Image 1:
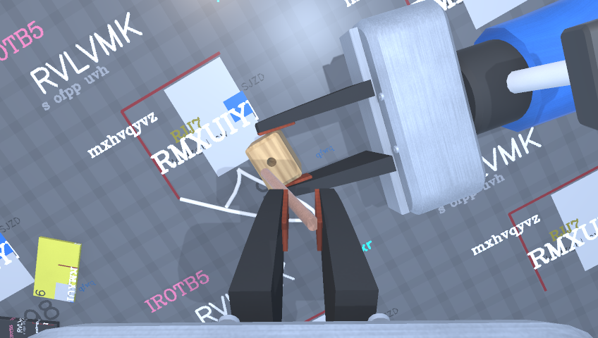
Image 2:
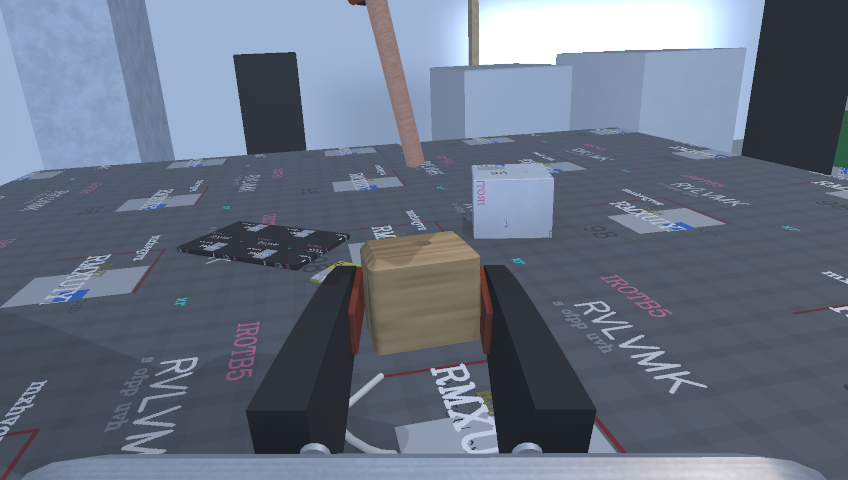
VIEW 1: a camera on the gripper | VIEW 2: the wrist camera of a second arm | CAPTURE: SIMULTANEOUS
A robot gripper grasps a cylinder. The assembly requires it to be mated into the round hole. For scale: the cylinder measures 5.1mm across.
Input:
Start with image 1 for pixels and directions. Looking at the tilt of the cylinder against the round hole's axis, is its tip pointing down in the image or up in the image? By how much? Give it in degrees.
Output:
3 degrees up

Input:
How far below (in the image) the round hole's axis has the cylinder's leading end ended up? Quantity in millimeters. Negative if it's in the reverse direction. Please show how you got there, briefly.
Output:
Tip at (265, 172), round hole at (271, 162)
Gap along the axis ≈ 23.0 mm
Pushed straight in, it lands at (268, 163)
Its miss has a component of 1.7 px down in the image
Scale that way ≈ 1.63 px/mm
Offset = 1.7 / 1.63 = 1.0 mm
Final answer: 1.0

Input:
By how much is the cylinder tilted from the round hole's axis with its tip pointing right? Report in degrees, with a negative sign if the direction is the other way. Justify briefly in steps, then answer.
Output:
Tip at (265, 172)
50 mm back along its center line: (296, 205)
If it were straight, that would be at (254, 201)
The difference has a component of 41.3 px right
At about 2.41 px/mm, that's 41.3 / 2.41 = 17.1 mm
Its rear end leans asin(17.1 / 50) = 20° that way, so its tip points left
Final answer: -20

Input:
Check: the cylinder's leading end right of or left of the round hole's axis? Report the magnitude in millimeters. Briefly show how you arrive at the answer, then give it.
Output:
Tip at (265, 172), round hole at (271, 162)
Gap along the axis ≈ 23.0 mm
Pushed straight in, it lands at (268, 163)
Its miss has a component of 3.0 px left
Scale that way ≈ 1.66 px/mm
Offset = 3.0 / 1.66 = 1.8 mm
Final answer: 1.8 mm left
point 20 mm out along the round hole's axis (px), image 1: (268, 169)
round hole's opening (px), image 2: (421, 243)
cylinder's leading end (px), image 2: (415, 162)
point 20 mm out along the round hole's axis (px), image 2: (417, 174)
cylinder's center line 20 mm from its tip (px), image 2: (399, 95)
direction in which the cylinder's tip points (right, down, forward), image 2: [0.21, 0.81, 0.55]
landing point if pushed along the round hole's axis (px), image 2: (419, 241)
